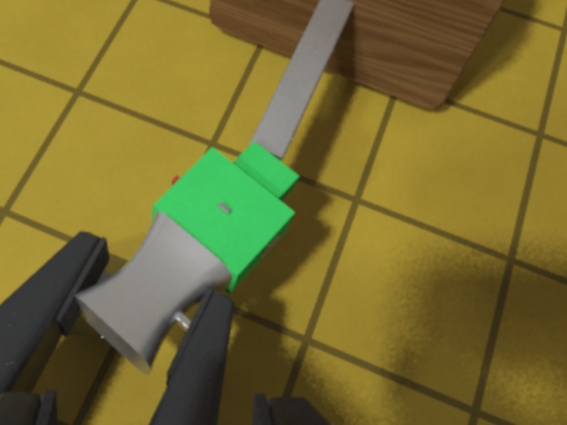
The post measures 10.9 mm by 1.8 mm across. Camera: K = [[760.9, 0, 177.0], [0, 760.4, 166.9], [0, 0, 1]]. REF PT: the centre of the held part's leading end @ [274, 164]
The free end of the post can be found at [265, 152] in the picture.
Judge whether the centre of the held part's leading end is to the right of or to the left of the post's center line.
right
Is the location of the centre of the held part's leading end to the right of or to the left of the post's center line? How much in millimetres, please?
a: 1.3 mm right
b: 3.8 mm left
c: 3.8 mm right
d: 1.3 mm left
c
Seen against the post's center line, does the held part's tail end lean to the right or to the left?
left
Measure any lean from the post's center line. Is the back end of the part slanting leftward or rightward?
It slants leftward.
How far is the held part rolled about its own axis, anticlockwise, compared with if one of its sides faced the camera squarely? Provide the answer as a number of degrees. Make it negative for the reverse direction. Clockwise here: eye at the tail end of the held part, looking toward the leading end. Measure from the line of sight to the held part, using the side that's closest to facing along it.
11
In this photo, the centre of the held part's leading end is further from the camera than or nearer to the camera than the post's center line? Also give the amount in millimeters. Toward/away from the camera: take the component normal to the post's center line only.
0.5 mm nearer
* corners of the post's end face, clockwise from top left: [249, 144], [282, 158], [282, 161], [248, 147]
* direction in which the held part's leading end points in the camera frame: [0.66, -0.64, 0.38]
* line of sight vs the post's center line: 59°
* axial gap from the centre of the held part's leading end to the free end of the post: 2.5 mm
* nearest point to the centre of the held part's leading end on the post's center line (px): [262, 159]
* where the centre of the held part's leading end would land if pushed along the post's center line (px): [277, 157]
